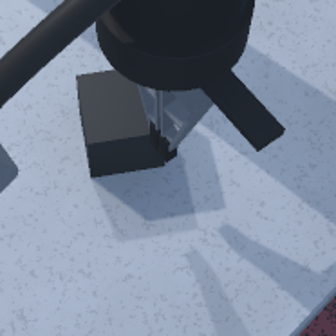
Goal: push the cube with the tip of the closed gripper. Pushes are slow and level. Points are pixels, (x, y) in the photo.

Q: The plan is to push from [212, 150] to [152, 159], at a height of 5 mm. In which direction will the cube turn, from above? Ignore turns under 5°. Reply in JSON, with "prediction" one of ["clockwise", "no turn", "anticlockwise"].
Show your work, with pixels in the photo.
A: In the photo, it goes mostly left.
The center of mass is at [121, 121]. Projected to the push's height, it's at [121, 135].
The push's line passes below the center of mass.
Pushing left, below the center of mass, turns it clockwise.
Answer: {"prediction": "clockwise"}
